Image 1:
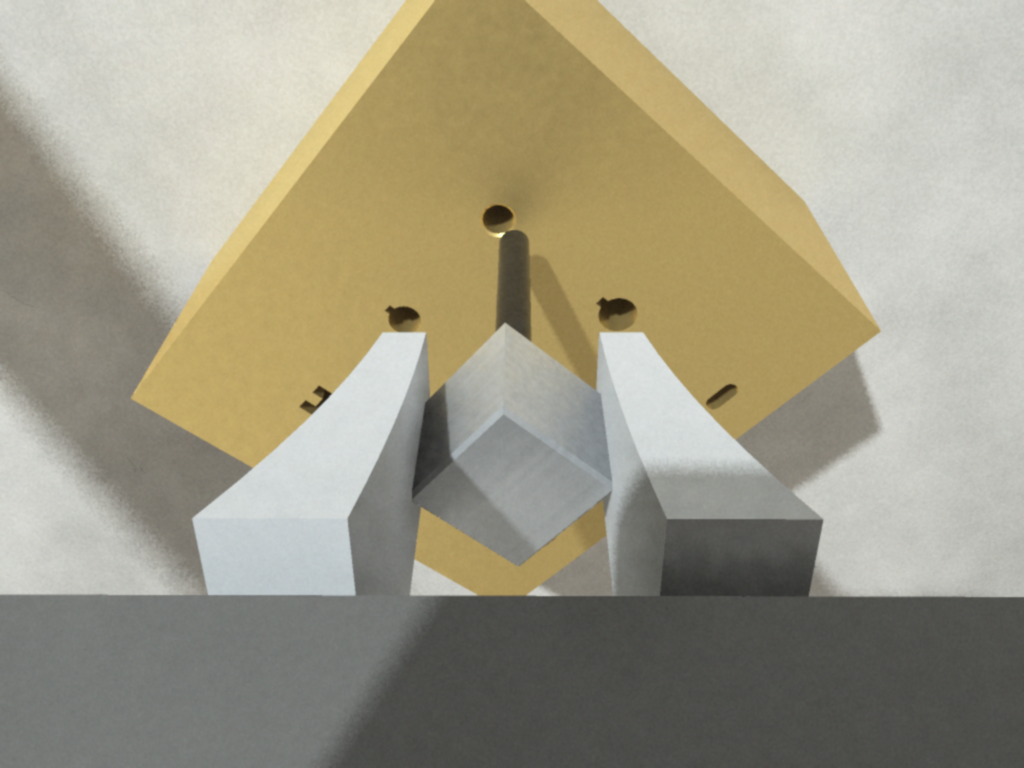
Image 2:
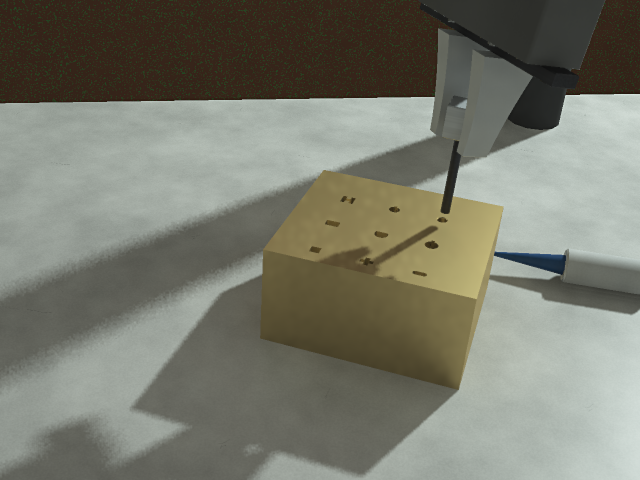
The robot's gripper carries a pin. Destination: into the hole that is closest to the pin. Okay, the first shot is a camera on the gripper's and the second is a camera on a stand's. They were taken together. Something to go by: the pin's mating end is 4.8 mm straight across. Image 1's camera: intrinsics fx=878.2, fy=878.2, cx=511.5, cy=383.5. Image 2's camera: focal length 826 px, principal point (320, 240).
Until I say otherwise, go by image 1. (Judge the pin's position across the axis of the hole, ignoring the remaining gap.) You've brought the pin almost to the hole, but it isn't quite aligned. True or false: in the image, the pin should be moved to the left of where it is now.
True

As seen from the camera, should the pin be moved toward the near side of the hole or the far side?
near

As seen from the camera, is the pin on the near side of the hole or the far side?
far

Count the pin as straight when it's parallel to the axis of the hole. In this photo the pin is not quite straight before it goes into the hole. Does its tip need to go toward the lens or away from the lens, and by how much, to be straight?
Toward the lens, 2°

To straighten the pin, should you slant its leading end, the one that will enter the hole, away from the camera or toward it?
toward

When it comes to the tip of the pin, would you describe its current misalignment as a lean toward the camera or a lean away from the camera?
Away
